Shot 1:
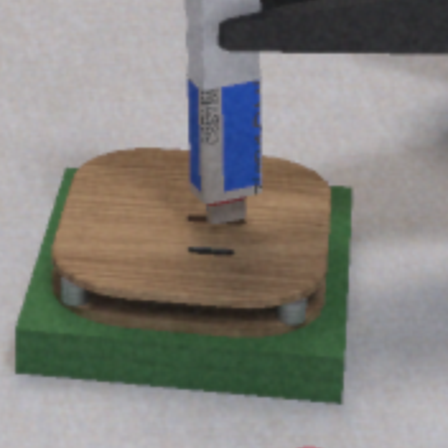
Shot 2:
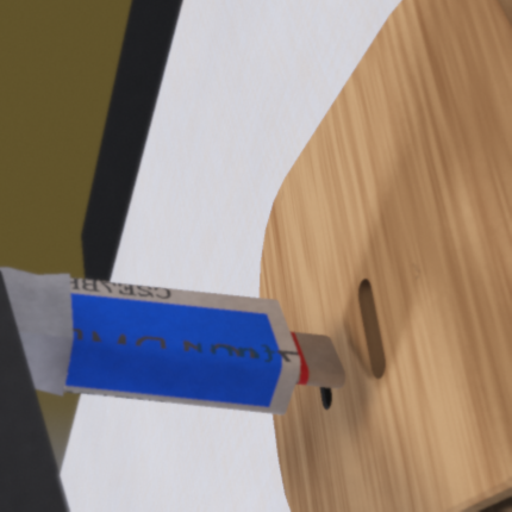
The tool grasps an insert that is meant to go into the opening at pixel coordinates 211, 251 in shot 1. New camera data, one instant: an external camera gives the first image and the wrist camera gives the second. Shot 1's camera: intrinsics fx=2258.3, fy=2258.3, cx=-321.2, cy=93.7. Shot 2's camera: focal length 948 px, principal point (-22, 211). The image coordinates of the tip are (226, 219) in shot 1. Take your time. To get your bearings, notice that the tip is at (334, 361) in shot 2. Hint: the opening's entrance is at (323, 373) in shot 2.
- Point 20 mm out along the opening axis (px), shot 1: (215, 149)
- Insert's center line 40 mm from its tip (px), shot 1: (222, 14)
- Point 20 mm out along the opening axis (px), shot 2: (147, 363)
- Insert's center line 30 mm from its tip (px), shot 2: (47, 331)
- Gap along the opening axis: 2.4 mm
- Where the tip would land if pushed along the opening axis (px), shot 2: (357, 362)
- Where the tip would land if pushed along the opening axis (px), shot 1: (226, 231)

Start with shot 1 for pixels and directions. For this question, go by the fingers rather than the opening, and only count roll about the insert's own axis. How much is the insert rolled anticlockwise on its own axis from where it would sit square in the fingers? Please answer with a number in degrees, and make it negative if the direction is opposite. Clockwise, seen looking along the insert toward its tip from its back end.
0

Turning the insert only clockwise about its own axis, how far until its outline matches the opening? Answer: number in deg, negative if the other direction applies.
28

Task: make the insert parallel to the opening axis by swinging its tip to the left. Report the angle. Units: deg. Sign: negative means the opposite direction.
3

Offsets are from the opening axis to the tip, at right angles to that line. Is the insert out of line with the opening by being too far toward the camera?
No

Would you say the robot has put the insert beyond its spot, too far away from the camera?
Yes

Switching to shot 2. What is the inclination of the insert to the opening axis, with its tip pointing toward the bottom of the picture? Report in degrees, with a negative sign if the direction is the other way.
3

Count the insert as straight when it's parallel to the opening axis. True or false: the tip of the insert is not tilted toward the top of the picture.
True

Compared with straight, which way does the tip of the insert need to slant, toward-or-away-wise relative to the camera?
Away from the camera

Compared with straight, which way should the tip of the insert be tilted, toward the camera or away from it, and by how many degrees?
Away from the camera, 2°
